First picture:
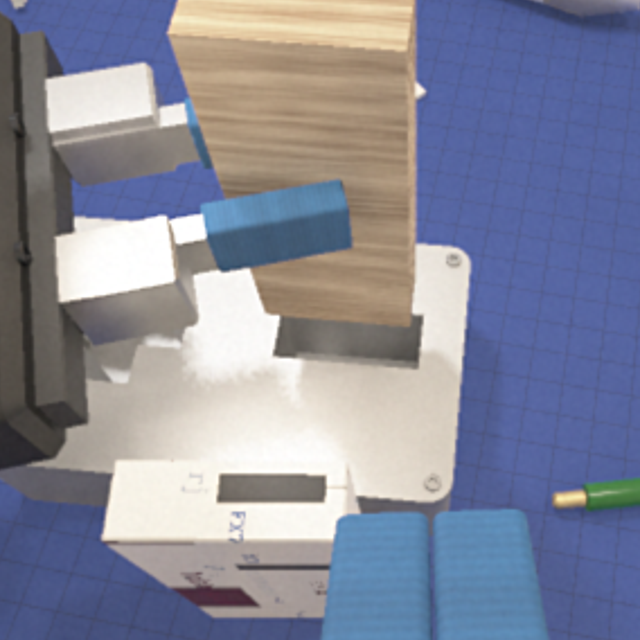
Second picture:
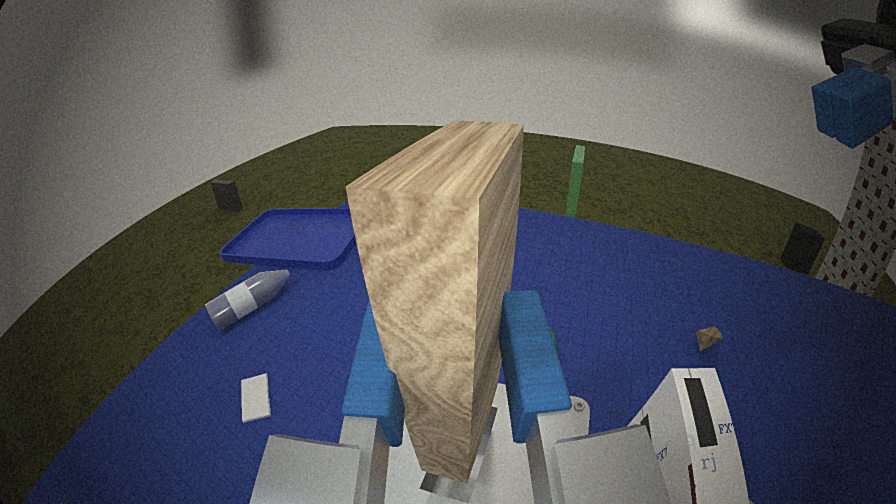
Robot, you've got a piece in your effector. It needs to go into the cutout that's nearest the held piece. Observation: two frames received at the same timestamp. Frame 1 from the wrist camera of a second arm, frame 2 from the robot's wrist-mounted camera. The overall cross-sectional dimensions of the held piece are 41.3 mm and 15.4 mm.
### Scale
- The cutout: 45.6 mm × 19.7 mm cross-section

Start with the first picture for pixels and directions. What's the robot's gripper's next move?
It's lined up and straight, so push it straight in.
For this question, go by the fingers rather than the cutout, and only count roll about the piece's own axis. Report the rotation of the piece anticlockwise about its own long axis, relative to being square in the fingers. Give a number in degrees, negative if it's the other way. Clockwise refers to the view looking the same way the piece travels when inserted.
-19
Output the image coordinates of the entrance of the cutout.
(349,335)
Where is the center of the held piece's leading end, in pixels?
(341,297)
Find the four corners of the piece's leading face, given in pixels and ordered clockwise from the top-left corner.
(274,269), (415,280), (410,326), (265,314)
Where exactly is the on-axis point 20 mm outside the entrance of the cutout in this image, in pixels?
(343,301)
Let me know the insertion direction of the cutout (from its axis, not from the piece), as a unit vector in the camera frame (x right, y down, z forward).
[0.00, 0.40, 0.92]
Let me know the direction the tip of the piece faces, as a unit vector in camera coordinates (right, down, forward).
[0.00, 0.40, 0.92]
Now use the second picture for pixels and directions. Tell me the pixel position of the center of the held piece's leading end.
(463,425)
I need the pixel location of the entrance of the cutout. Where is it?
(461,447)
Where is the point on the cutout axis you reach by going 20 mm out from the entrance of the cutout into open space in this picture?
(461,427)
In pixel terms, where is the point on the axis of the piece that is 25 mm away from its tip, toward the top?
(463,389)
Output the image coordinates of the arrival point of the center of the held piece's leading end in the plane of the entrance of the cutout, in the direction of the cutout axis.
(463,448)
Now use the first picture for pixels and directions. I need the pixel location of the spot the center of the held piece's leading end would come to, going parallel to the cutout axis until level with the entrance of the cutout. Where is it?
(347,337)
